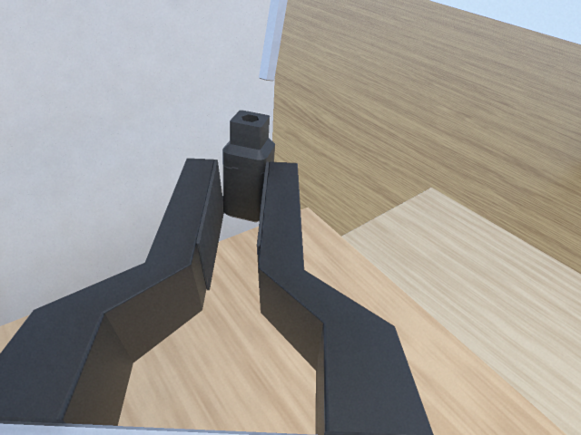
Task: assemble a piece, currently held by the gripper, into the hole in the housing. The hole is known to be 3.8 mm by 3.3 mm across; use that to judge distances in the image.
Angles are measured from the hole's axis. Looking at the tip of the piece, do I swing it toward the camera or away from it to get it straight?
Away
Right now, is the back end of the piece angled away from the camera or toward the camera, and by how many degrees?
Away from the camera, 12 degrees
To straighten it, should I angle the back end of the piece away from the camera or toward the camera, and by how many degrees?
Toward the camera, 12 degrees
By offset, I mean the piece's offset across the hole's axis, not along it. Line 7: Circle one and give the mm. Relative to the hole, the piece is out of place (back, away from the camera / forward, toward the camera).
Forward, toward the camera, 1 mm
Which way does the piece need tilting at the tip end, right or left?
Right
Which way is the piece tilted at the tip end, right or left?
Left
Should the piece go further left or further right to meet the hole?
left
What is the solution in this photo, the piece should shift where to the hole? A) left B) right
A
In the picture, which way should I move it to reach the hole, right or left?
left
